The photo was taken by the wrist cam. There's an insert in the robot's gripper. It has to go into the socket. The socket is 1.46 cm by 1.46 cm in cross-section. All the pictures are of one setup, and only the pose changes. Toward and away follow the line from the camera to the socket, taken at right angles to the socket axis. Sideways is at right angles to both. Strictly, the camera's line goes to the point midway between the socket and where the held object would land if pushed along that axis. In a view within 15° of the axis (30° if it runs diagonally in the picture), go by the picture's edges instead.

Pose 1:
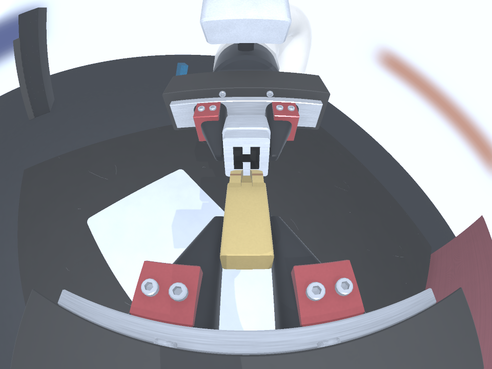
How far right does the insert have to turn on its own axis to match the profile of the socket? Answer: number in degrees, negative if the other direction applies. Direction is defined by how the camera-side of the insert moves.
0
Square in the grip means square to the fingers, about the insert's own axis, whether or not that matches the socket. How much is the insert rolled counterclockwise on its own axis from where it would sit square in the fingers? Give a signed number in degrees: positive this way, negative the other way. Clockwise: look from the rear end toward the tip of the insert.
0
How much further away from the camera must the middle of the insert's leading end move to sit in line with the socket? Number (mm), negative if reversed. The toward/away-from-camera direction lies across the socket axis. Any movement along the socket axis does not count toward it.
0.0
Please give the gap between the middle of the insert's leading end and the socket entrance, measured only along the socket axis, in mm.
18.6 mm

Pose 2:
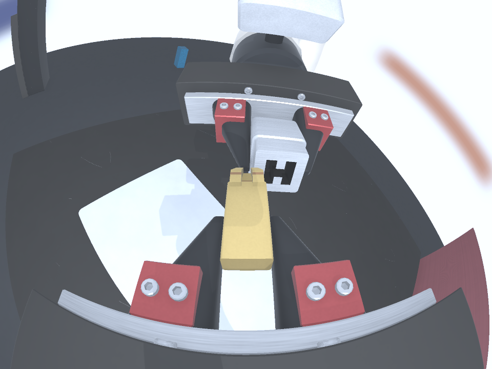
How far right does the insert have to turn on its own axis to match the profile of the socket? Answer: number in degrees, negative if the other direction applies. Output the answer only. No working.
5
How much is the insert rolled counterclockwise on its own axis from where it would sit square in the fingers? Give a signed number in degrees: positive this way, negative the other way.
0
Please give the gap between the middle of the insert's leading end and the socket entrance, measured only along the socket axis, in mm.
2.2 mm

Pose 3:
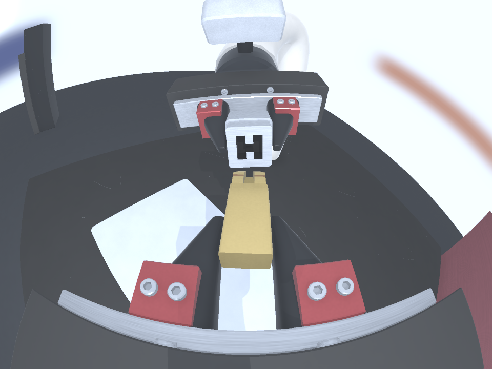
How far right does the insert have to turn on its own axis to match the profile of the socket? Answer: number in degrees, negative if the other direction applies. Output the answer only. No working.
-2
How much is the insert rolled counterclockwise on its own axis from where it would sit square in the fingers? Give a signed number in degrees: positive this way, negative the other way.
0
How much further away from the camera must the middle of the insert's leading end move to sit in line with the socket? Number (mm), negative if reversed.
-7.7
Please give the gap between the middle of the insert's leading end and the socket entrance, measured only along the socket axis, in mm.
21.5 mm

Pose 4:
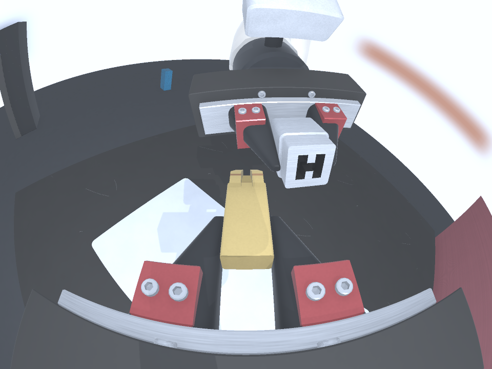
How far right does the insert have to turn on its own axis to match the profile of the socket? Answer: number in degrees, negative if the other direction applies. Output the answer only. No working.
-2
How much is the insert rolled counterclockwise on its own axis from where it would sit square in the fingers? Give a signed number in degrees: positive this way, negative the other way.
0
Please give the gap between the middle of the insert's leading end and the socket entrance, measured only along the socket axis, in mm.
1.1 mm
